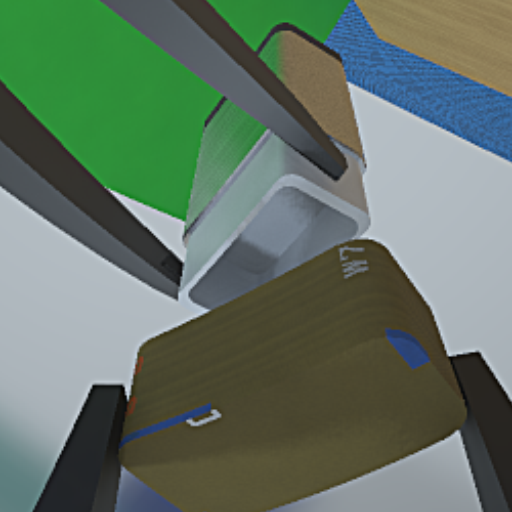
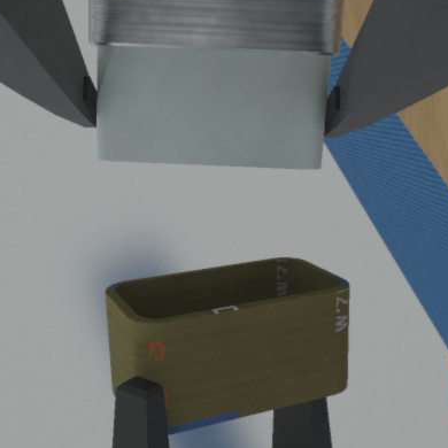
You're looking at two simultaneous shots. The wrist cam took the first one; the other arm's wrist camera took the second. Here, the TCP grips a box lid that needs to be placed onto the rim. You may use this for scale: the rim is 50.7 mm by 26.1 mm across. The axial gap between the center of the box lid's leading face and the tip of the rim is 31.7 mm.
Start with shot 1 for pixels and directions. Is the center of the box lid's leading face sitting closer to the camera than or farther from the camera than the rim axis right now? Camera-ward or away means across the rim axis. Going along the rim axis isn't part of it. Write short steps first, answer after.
Shot 1: leading end at (284, 344), rim at (270, 264)
Shot 2: leading end at (226, 285), rim at (208, 157)
Let g be the gap along the axis, d the offset away from shot 1's camera, and s the offset to the right in shot 1
s ≈ 3.2 mm
In shot 1 it looks 16.7 mm out along the axis: 0.65 g + 0.76 d - 0.01 s = 16.7
In shot 2 it looks 31.5 mm out along the axis: 0.99 g - 0.07 d - 0.11 s = 31.5
Solving: g = 31.8 mm, d = -5.2 mm
So: Closer
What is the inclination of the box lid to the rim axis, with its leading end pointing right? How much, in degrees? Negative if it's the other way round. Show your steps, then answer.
Leading end at (284, 344)
20 mm back along its center line: (289, 416)
If it were straight, that would be at (283, 420)
The difference has a component of 5.4 px right
At about 5.6 px/mm, that's 5.4 / 5.6 = 1.0 mm
Its rear end leans asin(1.0 / 20) = 3° that way, so its leading end points left
So: -3
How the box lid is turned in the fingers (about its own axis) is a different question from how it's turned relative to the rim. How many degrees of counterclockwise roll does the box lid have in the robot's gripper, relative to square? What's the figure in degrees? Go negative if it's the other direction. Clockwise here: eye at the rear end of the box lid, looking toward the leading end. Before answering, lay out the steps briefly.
Across its leading end, its midline runs from (170, 393) to (409, 278)
Square in the fingers, that would run from (144, 351) to (423, 326)
So it's rolled about 29° counterclockwise
So: 29
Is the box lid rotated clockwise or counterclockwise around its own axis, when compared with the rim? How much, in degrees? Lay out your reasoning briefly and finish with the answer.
Across its leading end, its midline runs from (170, 393) to (409, 278)
Matched to the rim, that would run from (208, 417) to (373, 248)
So it's rolled about 23° clockwise
So: Clockwise, 23°
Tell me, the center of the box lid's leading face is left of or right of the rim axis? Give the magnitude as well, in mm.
Right, 3.2 mm
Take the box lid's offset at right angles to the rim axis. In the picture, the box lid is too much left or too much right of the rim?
Too much right
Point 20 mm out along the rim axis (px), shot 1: (269, 321)
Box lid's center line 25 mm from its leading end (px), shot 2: (229, 377)
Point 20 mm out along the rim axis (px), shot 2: (204, 238)
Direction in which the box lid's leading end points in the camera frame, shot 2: [-0.03, -0.97, -0.26]
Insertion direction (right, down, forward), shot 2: [0.04, -0.97, -0.25]
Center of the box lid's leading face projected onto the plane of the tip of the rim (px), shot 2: (233, 158)
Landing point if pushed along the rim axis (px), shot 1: (283, 248)
